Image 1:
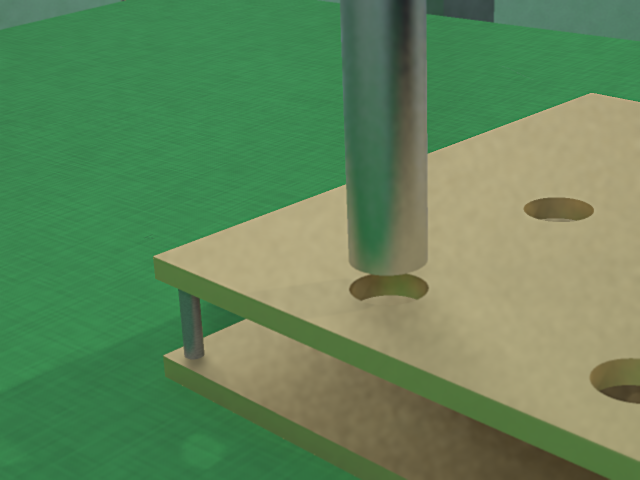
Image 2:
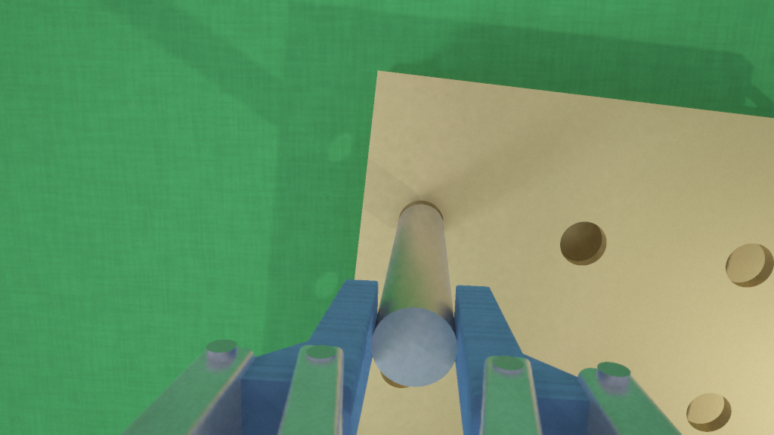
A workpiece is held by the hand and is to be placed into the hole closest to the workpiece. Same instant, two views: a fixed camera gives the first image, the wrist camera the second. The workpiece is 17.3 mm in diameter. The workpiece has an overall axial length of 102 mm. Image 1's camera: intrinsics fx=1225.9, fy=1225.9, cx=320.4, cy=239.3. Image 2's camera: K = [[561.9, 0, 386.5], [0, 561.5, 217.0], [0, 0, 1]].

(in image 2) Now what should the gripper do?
It's lined up and straight, so slide it straight in.
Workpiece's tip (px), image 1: (388, 259)
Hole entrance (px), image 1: (388, 288)
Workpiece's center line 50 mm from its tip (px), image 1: (383, 32)
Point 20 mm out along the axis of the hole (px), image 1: (387, 203)
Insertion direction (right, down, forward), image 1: [0.04, 0.92, 0.38]
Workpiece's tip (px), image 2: (420, 226)
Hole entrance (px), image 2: (420, 222)
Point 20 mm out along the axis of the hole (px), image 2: (420, 235)
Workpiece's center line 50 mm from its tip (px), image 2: (418, 267)
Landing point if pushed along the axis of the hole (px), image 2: (420, 222)
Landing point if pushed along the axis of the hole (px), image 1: (388, 288)
